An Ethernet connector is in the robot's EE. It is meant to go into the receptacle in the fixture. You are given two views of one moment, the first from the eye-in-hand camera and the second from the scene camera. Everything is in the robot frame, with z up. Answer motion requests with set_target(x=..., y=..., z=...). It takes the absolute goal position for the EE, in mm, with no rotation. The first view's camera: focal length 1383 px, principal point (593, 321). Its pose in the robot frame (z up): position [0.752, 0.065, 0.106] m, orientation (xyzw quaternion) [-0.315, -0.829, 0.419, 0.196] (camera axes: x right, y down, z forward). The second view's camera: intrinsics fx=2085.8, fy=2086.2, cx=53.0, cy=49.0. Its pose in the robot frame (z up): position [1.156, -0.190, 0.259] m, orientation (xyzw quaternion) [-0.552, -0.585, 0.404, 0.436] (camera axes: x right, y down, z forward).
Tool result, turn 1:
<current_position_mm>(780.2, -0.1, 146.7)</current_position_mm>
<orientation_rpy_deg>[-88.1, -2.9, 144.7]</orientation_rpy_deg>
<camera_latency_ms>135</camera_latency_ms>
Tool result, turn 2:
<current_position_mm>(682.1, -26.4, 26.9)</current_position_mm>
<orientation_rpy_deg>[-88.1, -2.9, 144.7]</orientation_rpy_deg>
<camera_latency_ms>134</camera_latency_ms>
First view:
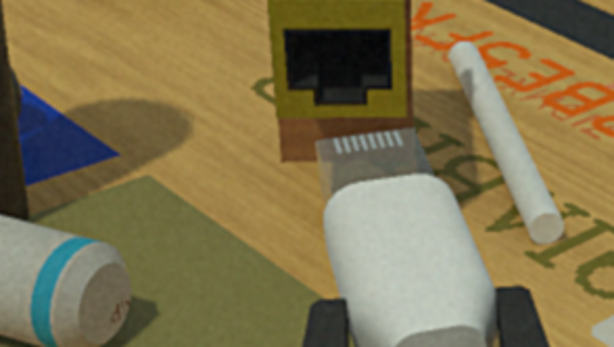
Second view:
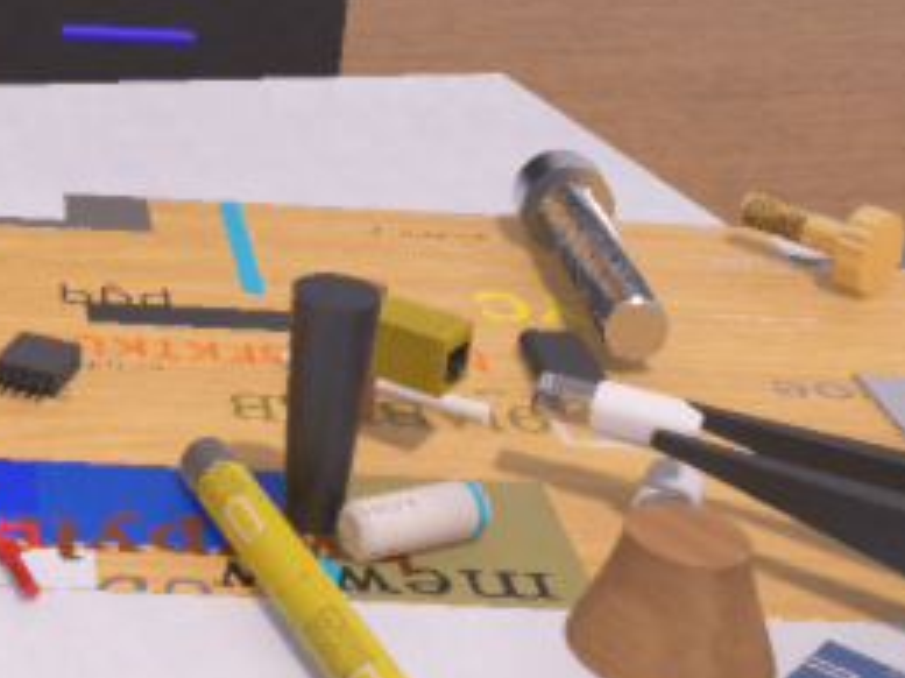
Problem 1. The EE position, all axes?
(682.1, -26.4, 26.9)
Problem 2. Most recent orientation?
[-88.1, -2.9, 144.7]
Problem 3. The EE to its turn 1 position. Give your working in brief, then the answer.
Now at (682.1, -26.4, 26.9)
Move by (98.1, 26.3, 119.8)
x: 682.1 + 98.1 = 780.2
y: -26.4 + 26.3 = -0.1
z: 26.9 + 119.8 = 146.7
Final answer: set_target(x=780.2, y=-0.1, z=146.7)
